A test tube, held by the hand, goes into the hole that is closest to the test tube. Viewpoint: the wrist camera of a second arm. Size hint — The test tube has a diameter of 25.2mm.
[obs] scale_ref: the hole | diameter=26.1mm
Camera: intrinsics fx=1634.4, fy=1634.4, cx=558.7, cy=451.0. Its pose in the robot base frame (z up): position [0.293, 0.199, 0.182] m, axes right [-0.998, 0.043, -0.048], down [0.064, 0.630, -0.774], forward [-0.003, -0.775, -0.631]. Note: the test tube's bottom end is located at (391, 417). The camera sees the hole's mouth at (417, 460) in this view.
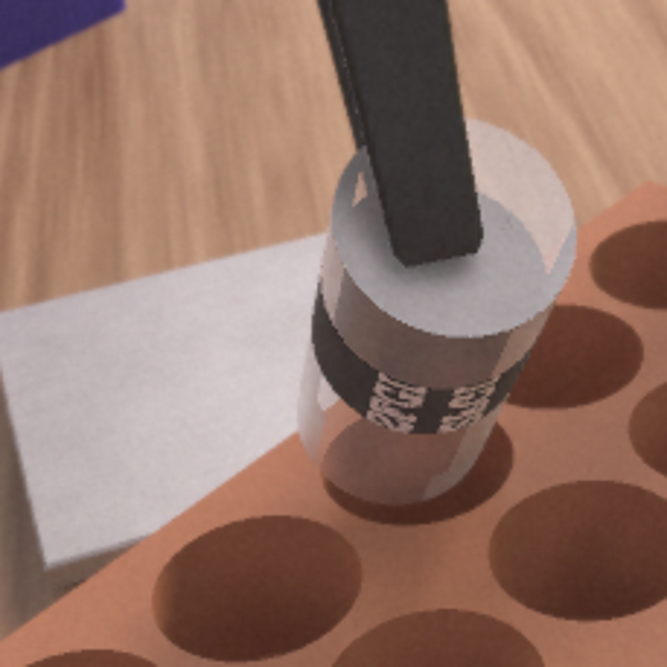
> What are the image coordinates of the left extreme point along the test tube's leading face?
(306, 423)
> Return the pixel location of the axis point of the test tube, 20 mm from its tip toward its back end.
(411, 358)
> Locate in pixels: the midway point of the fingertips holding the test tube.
(430, 258)
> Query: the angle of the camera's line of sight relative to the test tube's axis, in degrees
22
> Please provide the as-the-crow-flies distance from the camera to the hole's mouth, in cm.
22.0 cm
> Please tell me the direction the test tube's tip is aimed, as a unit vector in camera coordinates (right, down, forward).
[-0.21, 0.34, 0.92]
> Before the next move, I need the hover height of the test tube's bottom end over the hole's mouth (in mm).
6.4
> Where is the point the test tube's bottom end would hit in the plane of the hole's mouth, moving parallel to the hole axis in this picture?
(397, 454)
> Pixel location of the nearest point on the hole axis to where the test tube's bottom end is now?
(412, 423)
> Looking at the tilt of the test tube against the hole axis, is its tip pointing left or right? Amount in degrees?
10° left
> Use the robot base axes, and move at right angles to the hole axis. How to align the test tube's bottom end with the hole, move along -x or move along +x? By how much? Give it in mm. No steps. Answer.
2.8 mm -x
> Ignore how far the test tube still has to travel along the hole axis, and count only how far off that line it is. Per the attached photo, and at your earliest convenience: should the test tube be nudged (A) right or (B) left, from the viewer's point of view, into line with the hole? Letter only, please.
A
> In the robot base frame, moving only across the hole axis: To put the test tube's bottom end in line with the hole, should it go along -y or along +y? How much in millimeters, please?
1.6 mm +y
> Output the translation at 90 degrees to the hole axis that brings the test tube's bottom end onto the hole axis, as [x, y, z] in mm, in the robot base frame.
[-2.8, 1.6, 0.0]
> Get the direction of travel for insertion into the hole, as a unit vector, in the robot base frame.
[0.00, 0.00, -1.00]
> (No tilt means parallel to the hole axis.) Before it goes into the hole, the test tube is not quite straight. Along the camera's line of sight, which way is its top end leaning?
Toward the camera
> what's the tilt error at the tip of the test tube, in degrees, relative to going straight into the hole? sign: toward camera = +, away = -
-33°
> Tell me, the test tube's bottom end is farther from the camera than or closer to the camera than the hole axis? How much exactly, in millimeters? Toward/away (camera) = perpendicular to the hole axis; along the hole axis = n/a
1.9 mm farther
